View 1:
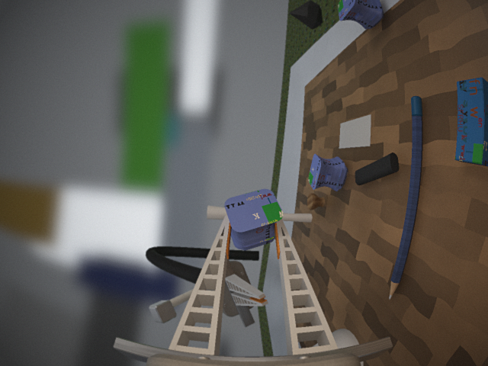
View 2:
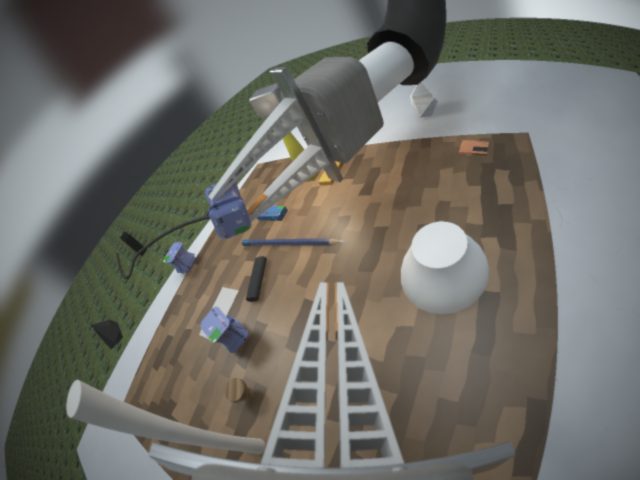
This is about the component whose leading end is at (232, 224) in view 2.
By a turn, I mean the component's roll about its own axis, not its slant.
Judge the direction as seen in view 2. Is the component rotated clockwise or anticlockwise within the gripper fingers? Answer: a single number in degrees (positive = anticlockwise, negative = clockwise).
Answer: -19.3
